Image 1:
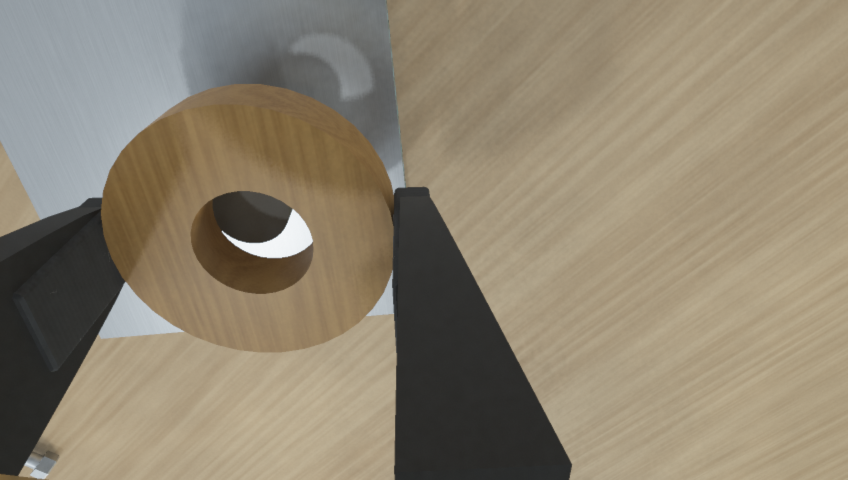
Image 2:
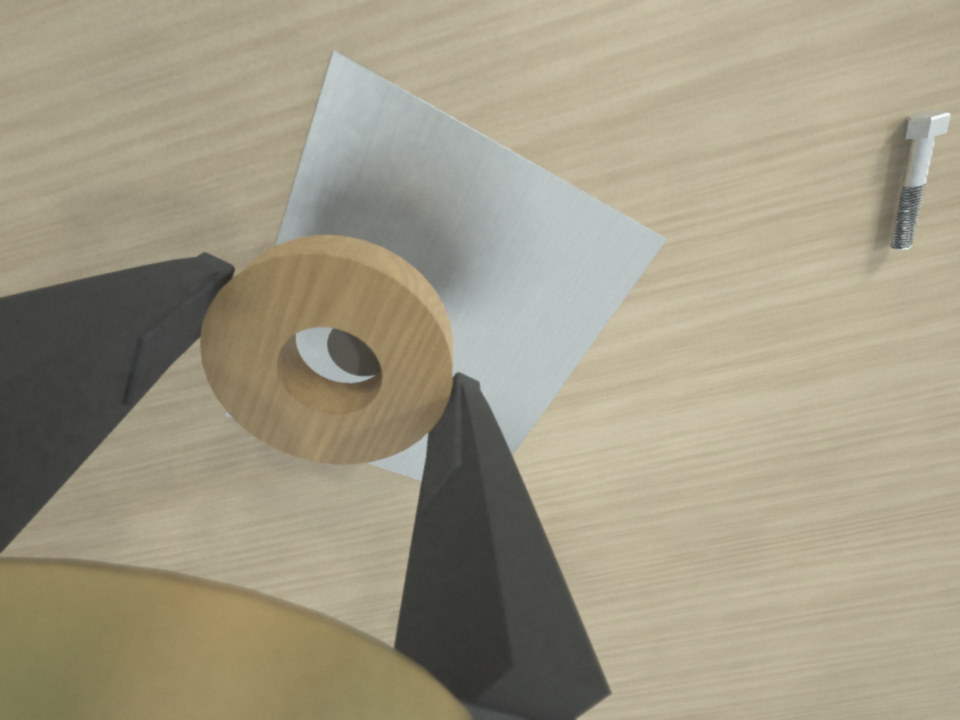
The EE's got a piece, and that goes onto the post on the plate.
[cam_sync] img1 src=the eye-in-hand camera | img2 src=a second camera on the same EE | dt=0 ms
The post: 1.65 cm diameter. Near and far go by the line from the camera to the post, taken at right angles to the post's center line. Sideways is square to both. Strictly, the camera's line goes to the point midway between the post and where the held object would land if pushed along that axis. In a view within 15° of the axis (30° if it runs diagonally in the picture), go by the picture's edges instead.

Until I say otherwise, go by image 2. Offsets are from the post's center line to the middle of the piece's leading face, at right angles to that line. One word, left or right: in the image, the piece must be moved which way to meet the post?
right
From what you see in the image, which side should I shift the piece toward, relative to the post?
The right
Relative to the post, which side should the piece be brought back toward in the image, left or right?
Right
